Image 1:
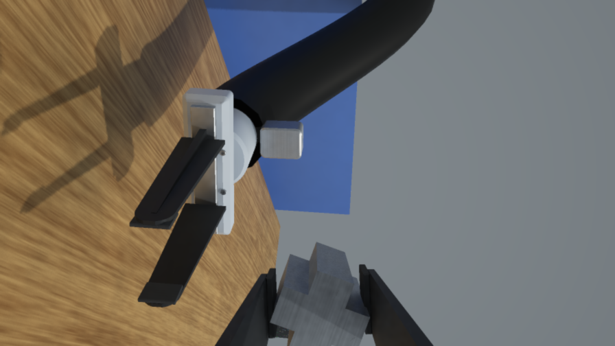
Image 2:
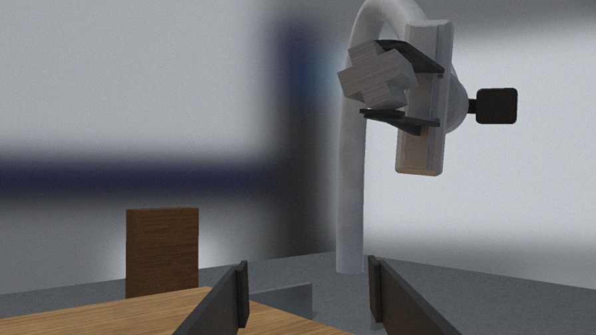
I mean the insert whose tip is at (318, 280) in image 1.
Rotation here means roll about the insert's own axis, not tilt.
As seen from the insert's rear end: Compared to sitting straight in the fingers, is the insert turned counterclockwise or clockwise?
Clockwise
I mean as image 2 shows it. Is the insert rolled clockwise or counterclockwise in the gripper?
Counterclockwise
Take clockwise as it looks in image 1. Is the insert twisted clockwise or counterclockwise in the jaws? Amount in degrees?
23° clockwise
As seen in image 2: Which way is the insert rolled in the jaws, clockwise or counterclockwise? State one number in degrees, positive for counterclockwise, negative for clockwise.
23
